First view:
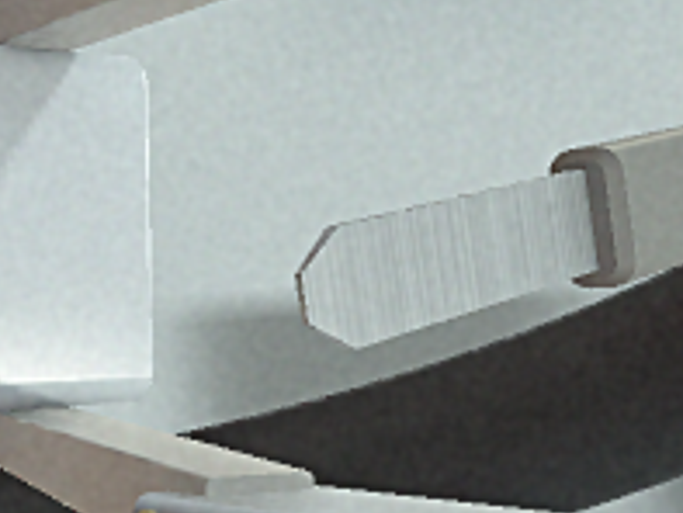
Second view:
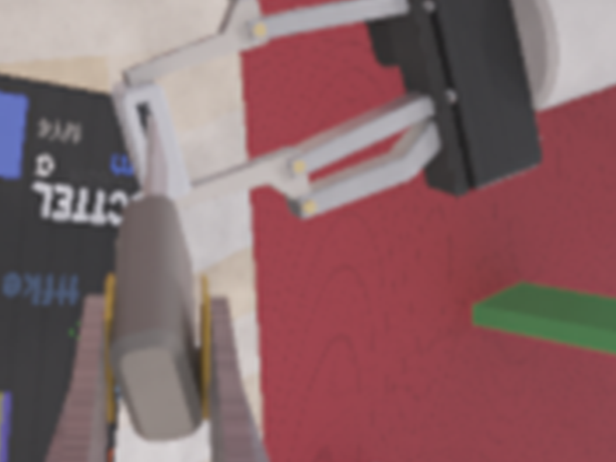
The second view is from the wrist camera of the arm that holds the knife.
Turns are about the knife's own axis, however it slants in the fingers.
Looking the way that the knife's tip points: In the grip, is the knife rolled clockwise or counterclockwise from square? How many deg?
14 deg counterclockwise
